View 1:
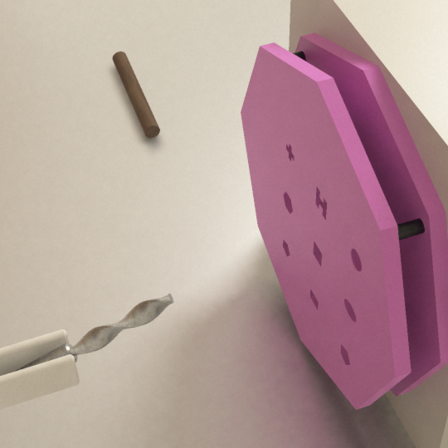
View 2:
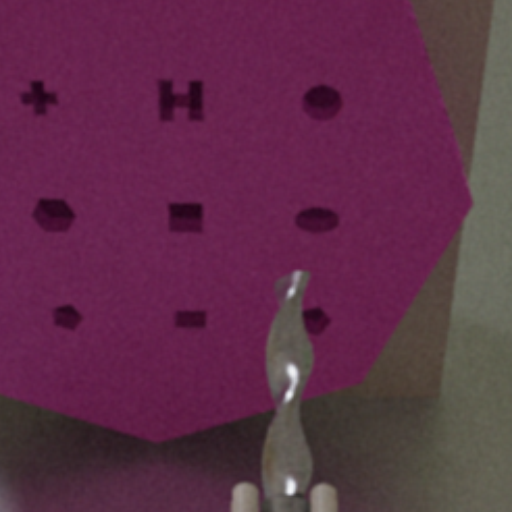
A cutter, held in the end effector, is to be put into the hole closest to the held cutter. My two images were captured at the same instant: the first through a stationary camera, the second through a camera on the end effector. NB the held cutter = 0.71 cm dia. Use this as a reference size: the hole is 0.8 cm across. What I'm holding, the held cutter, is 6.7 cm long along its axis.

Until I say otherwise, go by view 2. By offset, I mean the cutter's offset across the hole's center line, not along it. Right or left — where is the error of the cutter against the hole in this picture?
Left
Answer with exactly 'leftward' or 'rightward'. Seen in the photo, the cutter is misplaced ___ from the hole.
leftward
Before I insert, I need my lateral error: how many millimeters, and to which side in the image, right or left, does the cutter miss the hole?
6.2 mm, left
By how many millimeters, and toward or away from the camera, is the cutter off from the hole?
0.9 mm toward the camera.
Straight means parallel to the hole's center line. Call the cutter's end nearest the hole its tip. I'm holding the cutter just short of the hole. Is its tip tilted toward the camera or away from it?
Toward the camera.
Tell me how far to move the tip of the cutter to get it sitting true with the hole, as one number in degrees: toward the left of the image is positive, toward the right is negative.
2°
